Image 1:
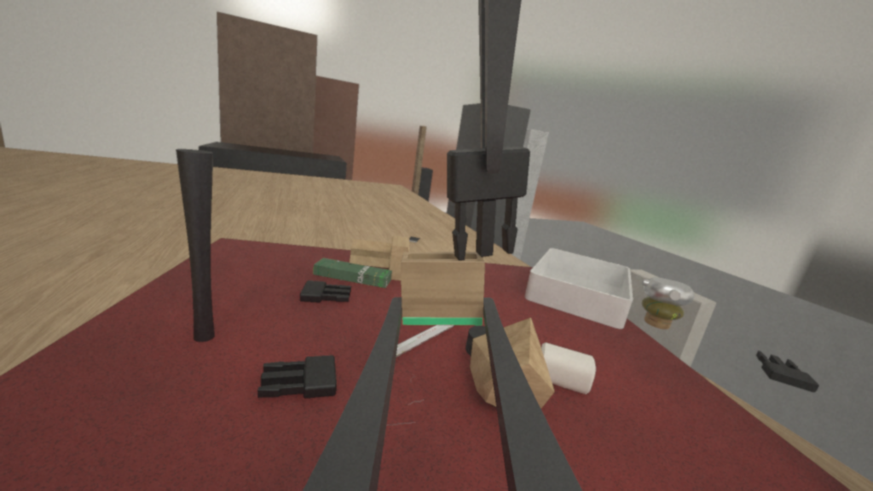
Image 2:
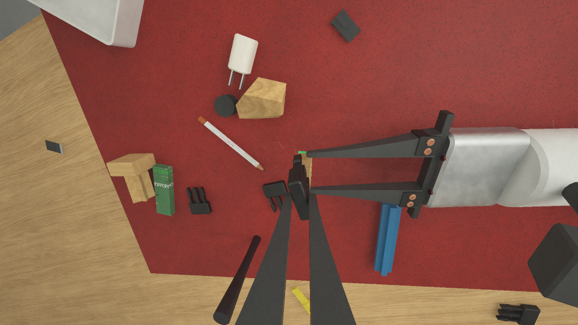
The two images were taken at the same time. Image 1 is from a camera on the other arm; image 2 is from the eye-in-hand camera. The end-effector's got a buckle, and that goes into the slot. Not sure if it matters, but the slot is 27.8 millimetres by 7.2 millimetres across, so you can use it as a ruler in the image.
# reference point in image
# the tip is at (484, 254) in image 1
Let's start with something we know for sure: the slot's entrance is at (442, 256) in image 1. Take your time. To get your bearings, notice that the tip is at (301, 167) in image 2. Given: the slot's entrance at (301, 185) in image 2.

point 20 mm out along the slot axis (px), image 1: (442, 207)
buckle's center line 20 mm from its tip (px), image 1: (486, 206)
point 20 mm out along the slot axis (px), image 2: (298, 201)
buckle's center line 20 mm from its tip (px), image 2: (301, 182)
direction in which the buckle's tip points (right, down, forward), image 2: [0.07, -0.50, 0.86]
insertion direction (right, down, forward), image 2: [0.16, -0.49, 0.86]
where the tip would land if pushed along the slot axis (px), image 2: (301, 167)
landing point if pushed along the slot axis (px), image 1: (484, 256)
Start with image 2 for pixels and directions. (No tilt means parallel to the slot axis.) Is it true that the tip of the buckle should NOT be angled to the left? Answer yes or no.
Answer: yes
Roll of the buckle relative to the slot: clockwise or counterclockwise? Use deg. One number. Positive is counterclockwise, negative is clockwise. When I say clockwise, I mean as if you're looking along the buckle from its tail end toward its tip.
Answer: +17.5
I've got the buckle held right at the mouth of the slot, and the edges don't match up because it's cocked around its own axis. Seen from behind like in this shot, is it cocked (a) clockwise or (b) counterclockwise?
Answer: b
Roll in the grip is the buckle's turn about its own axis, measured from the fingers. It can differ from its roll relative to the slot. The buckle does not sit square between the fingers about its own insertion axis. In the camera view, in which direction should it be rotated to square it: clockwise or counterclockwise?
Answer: Clockwise
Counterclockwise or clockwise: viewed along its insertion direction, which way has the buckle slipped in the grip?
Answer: It has slipped counterclockwise in the grip.
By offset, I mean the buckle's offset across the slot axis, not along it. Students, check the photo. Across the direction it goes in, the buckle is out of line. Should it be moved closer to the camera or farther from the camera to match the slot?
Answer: Farther
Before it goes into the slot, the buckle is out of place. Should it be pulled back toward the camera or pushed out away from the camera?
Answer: Pushed out
